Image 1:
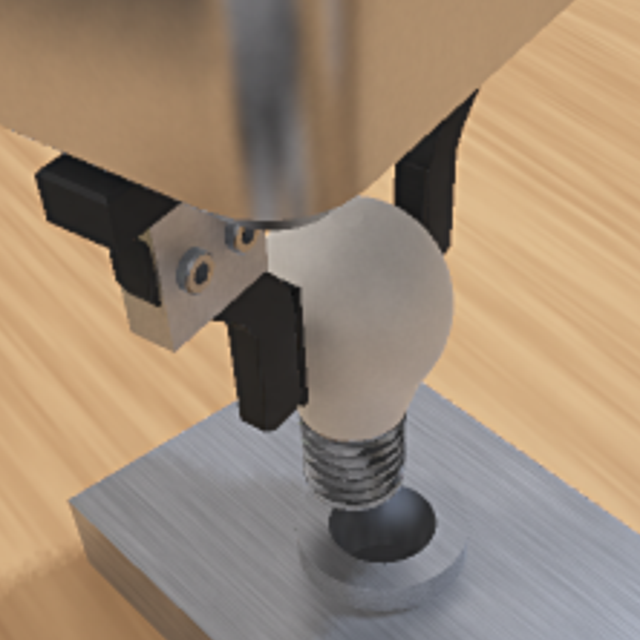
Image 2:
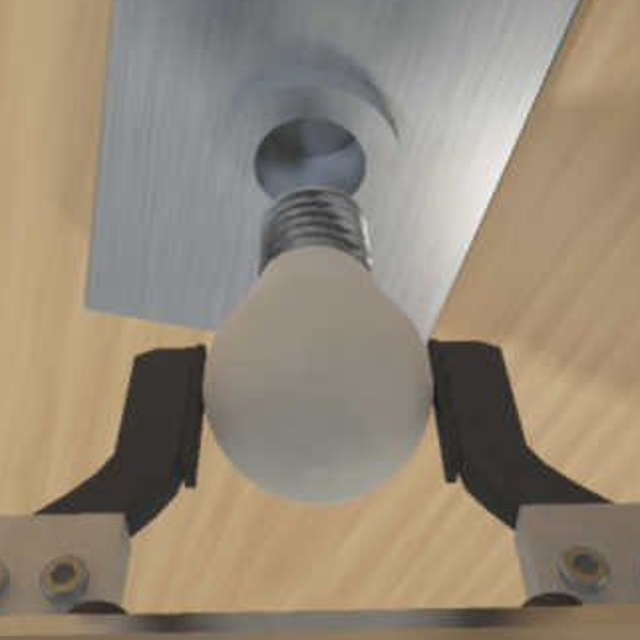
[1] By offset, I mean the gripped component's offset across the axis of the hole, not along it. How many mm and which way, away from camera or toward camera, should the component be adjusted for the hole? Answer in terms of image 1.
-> 2.4 mm toward the camera.

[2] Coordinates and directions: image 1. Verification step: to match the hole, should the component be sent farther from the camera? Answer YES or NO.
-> NO

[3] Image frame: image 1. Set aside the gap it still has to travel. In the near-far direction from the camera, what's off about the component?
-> It's too far from the camera.

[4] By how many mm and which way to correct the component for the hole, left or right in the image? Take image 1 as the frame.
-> 4.6 mm right

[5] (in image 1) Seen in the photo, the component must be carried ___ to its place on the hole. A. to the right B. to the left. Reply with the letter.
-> A

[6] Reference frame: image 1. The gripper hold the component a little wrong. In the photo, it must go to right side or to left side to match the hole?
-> Right side

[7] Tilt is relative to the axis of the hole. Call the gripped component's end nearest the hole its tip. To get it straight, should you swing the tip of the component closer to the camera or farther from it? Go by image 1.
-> closer
